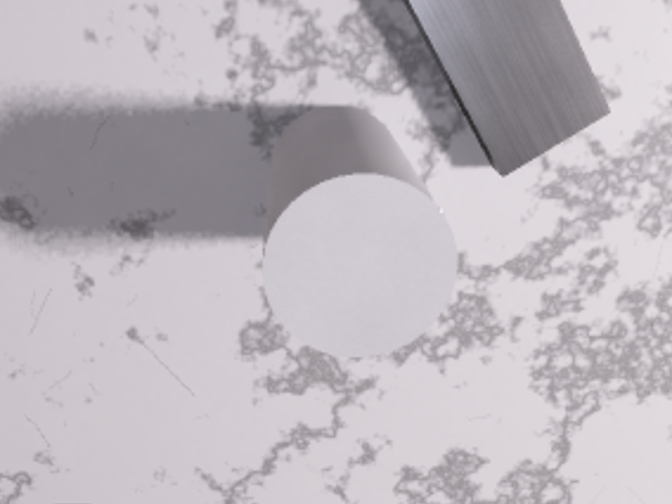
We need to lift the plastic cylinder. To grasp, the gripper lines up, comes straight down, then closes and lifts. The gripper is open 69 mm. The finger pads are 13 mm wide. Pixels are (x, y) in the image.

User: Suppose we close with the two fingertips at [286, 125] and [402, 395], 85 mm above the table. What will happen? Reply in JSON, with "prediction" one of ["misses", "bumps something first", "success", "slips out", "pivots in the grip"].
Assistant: {"prediction": "success"}
